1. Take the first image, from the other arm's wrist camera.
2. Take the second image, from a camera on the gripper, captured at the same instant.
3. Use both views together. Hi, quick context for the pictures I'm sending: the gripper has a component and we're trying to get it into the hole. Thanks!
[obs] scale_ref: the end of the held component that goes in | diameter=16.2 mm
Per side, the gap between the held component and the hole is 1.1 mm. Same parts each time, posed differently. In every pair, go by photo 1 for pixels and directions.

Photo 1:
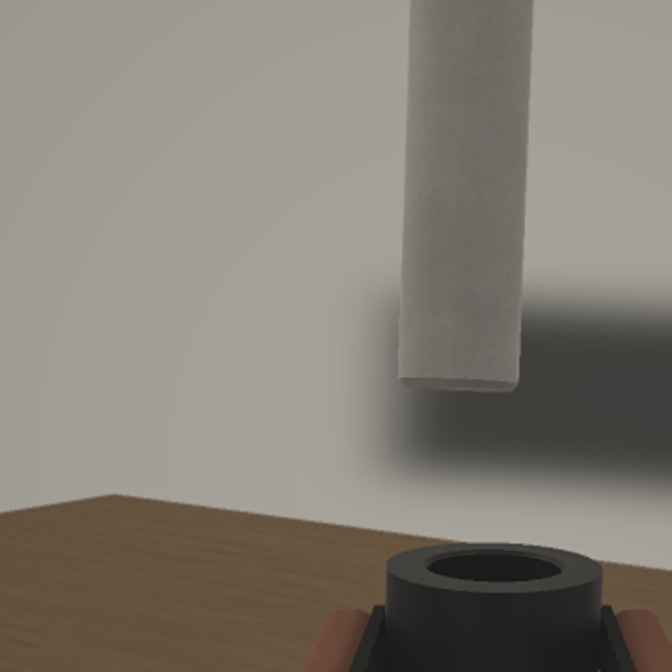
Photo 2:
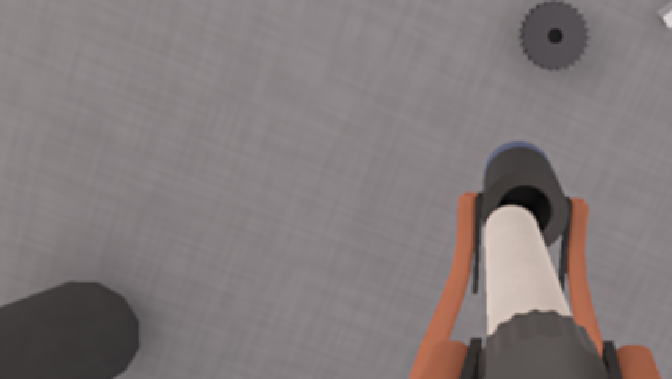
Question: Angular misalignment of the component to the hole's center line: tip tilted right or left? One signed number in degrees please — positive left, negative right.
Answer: 1
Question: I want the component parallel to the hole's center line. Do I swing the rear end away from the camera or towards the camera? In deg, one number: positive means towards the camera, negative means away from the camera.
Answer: 3
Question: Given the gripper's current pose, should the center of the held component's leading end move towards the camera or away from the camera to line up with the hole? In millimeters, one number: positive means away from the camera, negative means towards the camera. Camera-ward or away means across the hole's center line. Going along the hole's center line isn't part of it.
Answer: -0.2
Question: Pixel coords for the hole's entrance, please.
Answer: (494, 564)
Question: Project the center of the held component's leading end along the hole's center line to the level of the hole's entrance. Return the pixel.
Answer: (455, 563)

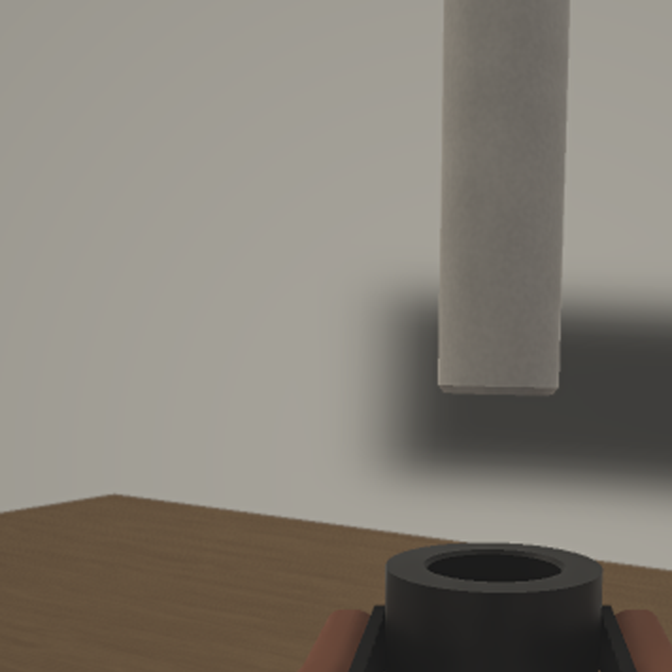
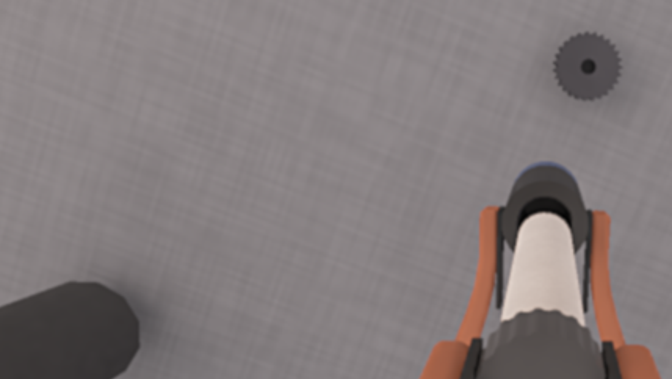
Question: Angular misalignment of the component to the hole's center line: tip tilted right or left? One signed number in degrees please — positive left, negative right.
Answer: 0
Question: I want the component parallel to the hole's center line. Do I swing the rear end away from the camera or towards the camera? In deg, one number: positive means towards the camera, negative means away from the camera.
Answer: 0
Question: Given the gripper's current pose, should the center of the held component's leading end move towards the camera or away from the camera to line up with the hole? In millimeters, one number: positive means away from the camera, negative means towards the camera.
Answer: 0.0
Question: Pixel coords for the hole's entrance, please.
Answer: (494, 564)
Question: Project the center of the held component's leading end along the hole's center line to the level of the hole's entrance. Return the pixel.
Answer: (494, 564)

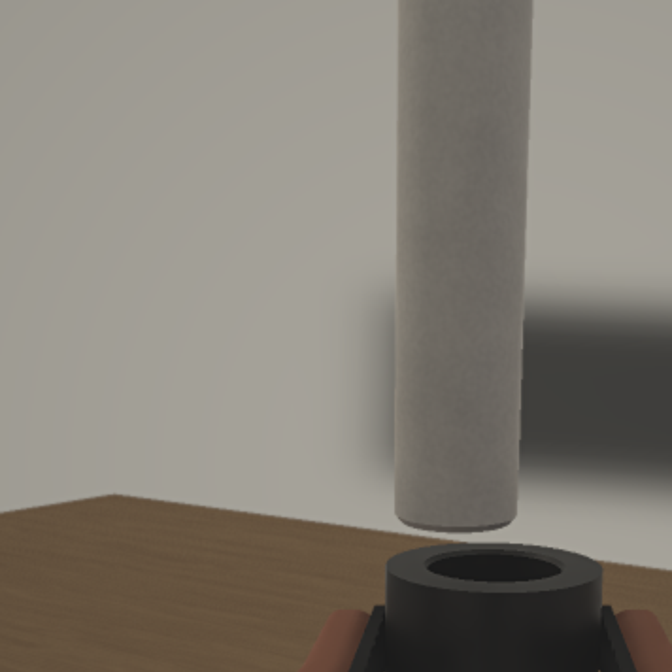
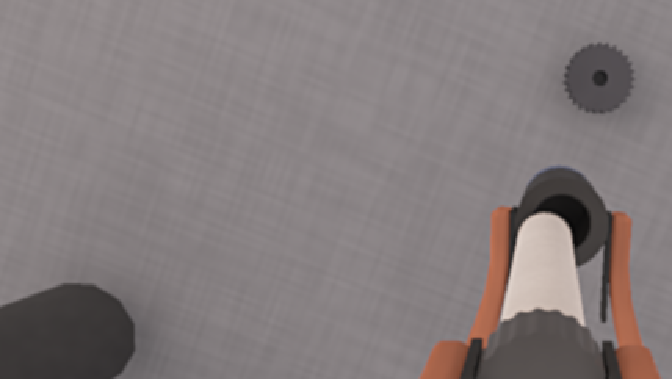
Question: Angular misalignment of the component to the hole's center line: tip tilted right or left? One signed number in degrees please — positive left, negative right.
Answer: 0
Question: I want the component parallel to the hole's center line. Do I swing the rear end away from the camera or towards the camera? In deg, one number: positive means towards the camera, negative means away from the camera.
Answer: -3
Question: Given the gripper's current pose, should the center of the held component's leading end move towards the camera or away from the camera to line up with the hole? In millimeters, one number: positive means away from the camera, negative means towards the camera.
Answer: 3.7
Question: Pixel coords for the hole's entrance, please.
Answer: (494, 564)
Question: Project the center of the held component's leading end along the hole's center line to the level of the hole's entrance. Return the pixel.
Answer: (454, 570)

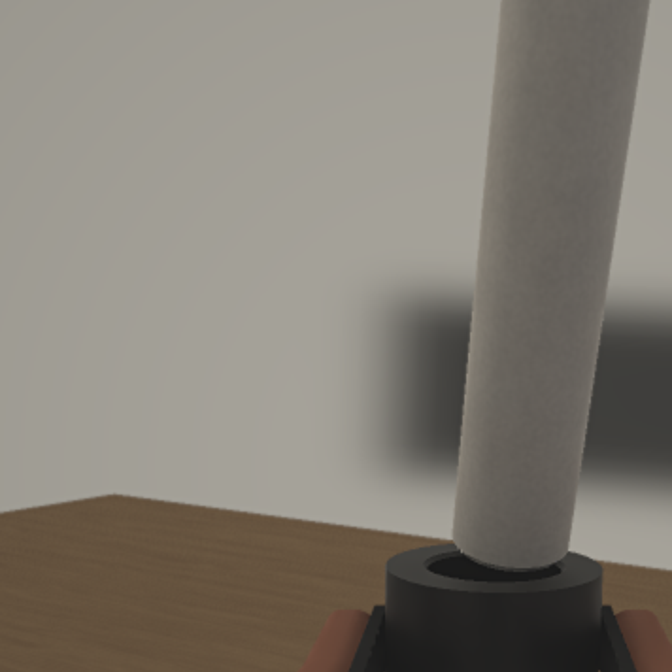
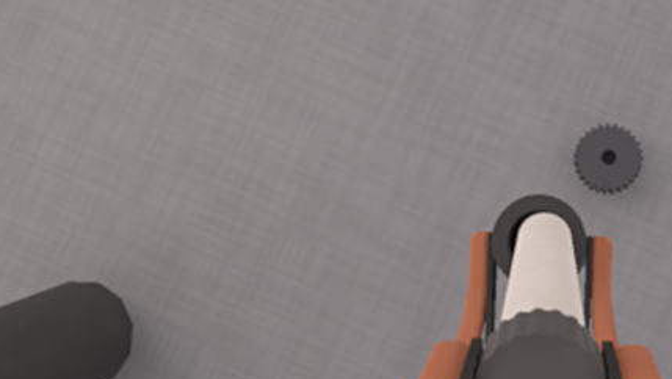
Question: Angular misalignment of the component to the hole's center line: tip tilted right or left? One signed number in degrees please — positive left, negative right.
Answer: 5
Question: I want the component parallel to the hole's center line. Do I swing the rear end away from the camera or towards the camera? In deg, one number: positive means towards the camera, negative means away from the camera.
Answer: -15
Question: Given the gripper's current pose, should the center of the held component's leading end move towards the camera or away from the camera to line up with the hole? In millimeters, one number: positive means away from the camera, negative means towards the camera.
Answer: -0.9
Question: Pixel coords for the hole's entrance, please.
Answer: (494, 564)
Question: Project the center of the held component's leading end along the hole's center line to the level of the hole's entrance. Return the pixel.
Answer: (509, 563)
